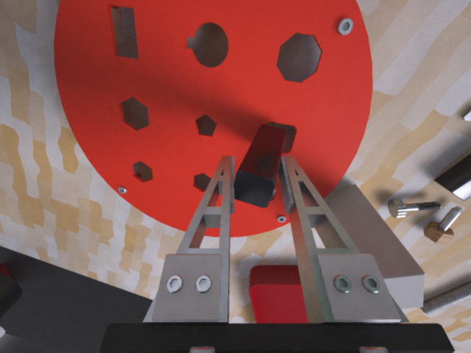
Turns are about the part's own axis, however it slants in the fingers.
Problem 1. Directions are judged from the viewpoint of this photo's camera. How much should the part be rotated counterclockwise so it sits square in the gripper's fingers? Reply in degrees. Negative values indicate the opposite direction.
+8

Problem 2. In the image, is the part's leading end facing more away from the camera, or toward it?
Away
